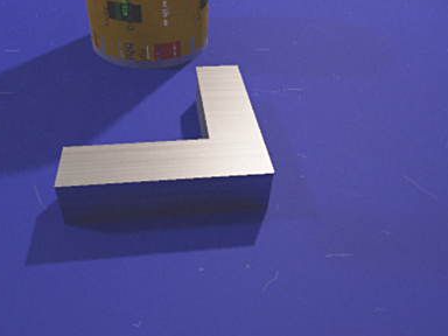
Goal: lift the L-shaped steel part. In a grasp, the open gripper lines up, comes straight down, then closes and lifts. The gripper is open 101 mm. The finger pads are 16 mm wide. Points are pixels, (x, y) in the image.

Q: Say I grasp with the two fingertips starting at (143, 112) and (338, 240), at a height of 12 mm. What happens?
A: It's held firmly, and lifts cleanly.
